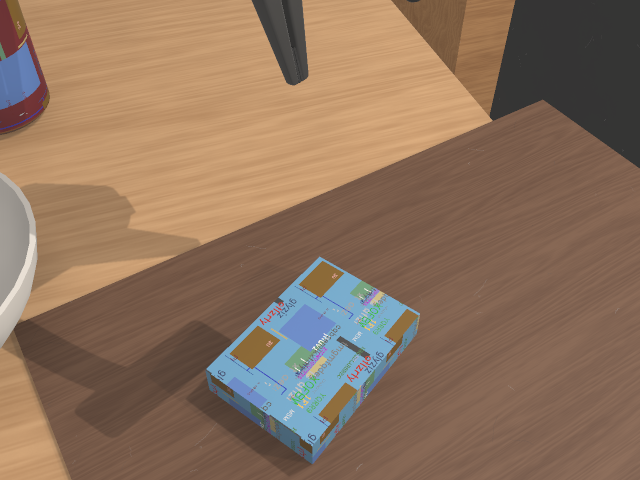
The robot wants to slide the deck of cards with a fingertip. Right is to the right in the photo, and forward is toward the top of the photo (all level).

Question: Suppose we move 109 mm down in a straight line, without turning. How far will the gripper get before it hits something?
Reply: About 103 mm
